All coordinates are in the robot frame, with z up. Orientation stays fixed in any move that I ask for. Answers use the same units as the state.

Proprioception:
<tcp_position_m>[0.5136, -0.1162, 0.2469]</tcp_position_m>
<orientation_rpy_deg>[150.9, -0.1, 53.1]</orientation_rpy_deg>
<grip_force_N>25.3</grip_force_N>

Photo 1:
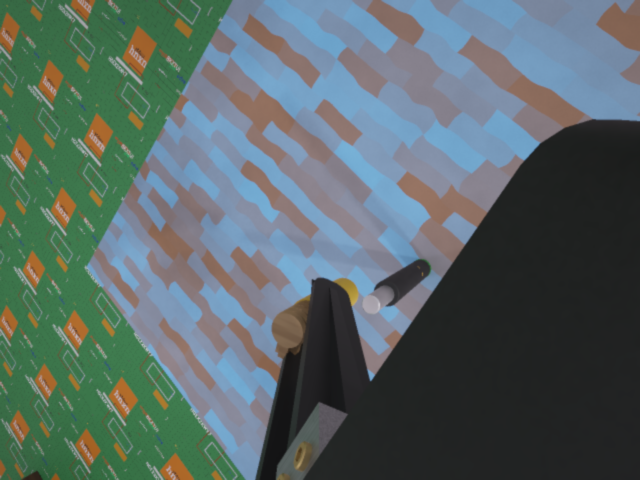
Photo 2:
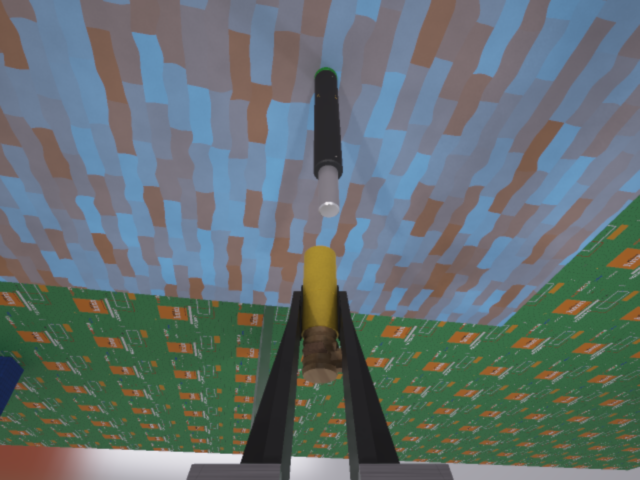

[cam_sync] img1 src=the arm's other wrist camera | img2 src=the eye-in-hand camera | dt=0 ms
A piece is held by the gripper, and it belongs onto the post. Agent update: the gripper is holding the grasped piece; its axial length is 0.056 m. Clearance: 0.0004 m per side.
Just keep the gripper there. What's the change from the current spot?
[0.0000, 0.0000, 0.0000]
